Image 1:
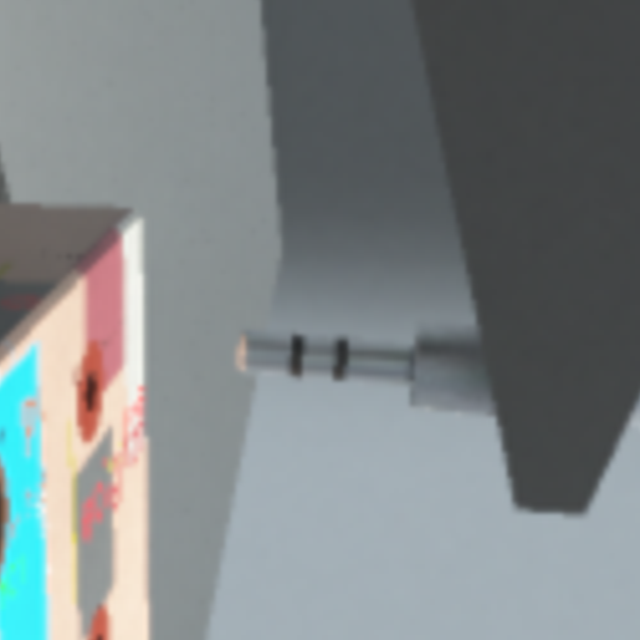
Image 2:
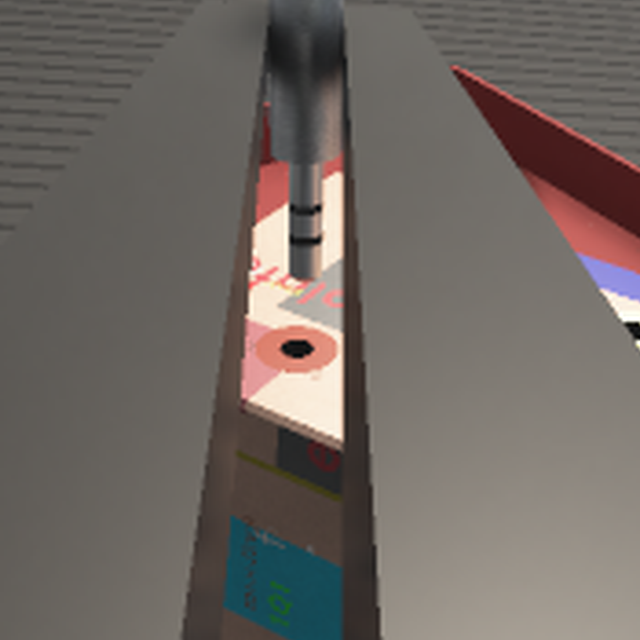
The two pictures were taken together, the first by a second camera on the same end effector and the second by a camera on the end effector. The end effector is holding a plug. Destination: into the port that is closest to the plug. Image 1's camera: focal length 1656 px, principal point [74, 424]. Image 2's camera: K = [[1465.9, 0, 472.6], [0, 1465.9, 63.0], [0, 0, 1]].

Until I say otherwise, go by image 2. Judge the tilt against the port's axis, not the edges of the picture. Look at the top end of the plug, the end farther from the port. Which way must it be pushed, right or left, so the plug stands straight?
Right
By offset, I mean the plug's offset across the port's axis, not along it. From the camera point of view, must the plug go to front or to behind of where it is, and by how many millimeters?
To behind, 7.8 mm
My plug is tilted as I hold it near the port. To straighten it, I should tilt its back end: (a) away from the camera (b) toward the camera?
b
